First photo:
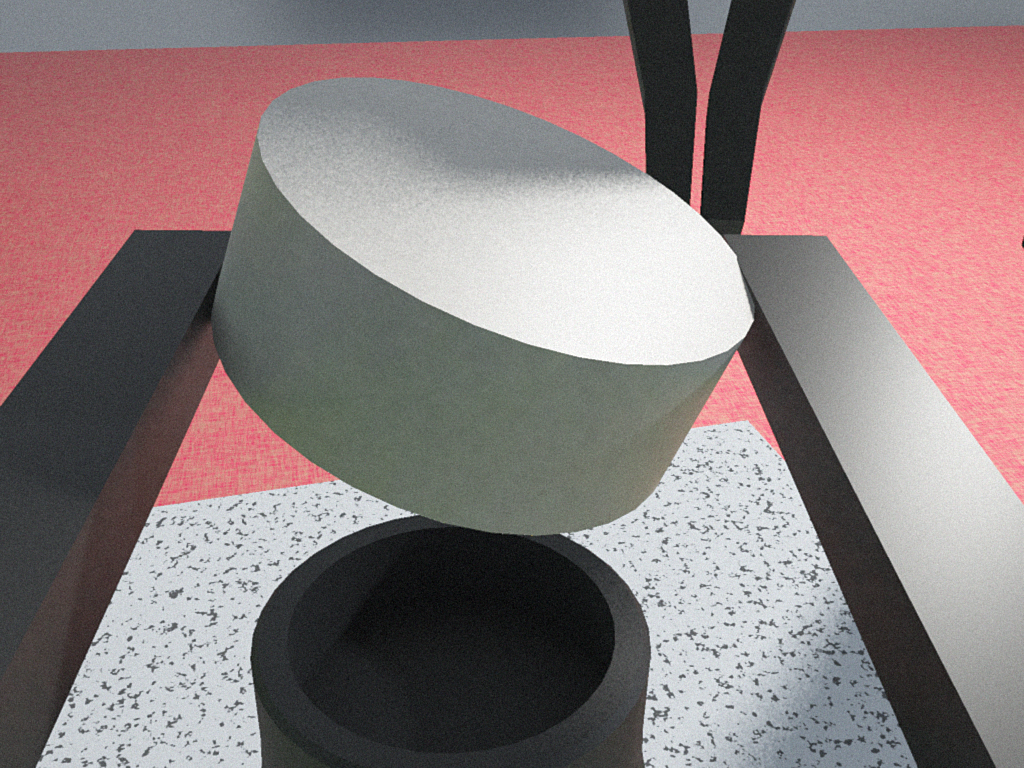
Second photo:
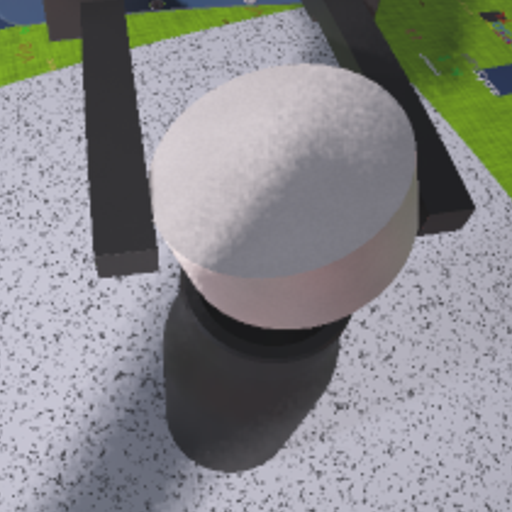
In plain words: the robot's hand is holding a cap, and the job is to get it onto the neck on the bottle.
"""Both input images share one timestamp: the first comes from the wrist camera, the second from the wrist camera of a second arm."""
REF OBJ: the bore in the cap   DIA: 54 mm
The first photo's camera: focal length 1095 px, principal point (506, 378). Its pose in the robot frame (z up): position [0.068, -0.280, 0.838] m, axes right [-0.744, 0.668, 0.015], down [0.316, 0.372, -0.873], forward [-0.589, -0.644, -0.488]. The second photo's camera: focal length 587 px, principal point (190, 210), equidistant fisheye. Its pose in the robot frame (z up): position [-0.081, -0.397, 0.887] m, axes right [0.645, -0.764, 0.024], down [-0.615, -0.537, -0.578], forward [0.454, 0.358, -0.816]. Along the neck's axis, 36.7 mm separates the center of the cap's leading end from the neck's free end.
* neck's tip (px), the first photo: (452, 625)
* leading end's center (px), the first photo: (450, 364)
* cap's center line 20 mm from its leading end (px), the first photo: (509, 222)
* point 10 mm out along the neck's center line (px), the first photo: (451, 565)
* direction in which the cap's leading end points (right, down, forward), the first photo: [-0.35, 0.77, 0.53]
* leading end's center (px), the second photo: (296, 218)
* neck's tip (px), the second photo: (270, 277)
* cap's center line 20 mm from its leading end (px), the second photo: (279, 163)
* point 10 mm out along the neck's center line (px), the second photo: (275, 259)
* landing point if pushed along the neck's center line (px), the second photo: (274, 291)
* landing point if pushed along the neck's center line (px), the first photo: (453, 602)
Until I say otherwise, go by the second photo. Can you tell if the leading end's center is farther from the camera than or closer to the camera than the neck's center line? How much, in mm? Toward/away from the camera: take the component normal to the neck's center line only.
closer, 4.1 mm
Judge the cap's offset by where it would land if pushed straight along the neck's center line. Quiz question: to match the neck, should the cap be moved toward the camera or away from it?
Away from it
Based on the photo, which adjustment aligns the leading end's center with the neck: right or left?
left
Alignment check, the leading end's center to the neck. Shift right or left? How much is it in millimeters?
left, 2.1 mm
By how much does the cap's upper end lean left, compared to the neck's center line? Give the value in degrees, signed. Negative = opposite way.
20
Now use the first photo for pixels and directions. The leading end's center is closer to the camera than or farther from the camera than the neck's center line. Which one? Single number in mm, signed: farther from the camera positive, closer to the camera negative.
4.6
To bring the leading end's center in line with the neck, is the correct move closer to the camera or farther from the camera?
closer
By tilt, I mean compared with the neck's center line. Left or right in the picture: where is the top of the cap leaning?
Right
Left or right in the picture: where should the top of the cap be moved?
Left
